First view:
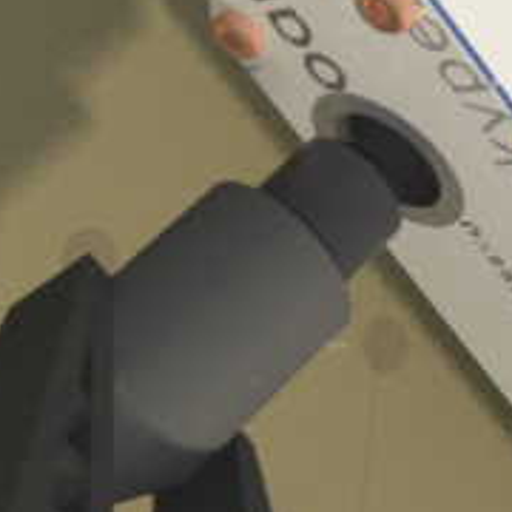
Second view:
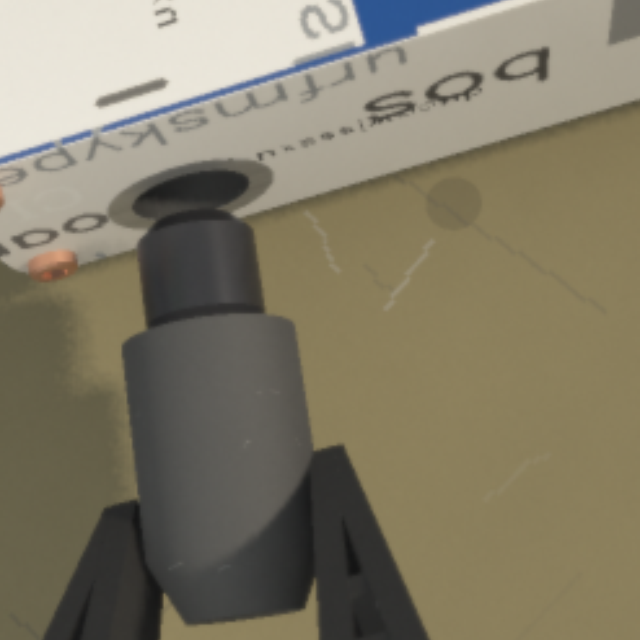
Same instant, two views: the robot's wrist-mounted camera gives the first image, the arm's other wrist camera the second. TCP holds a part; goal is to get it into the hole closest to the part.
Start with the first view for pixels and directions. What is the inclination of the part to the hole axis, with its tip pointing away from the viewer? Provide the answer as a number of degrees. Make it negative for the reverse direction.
2.3
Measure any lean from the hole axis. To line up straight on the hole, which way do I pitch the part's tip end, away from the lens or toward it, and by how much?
Toward the lens, 2.3°
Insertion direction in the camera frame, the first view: [0.65, -0.66, 0.37]
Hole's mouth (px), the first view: (386,160)
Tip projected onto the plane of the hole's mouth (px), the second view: (186,198)
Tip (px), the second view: (193,223)
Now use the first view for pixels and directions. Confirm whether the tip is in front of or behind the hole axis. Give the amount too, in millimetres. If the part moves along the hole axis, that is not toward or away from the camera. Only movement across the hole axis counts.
Behind, 0.2 mm
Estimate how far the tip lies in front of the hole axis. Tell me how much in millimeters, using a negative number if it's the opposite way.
-0.2
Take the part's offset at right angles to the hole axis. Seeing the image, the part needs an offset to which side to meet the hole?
The right
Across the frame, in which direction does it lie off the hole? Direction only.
left
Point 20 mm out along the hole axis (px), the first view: (275,289)
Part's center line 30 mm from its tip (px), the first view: (173,354)
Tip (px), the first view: (363,176)
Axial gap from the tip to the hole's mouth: 3.2 mm
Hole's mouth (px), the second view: (191,195)
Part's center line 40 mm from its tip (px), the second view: (238,567)
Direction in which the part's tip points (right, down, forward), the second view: [-0.13, -0.95, 0.29]
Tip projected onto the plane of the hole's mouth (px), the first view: (380,156)
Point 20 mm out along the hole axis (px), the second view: (230,355)
